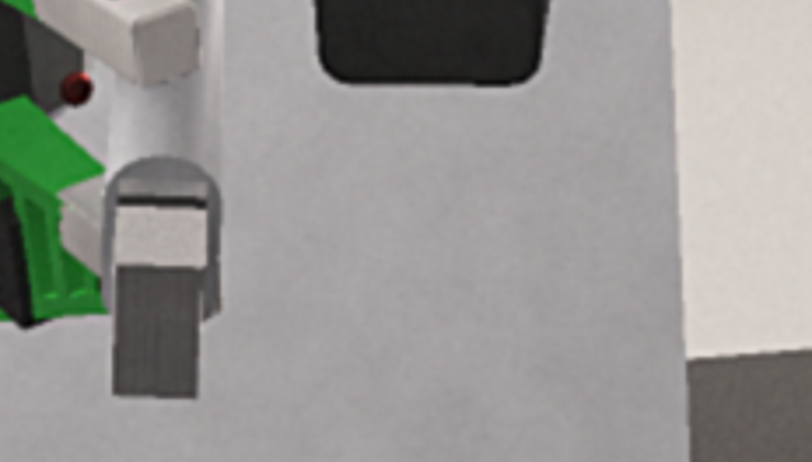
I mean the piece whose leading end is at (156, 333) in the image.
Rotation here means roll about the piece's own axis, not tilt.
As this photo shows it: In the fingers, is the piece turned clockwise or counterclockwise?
clockwise
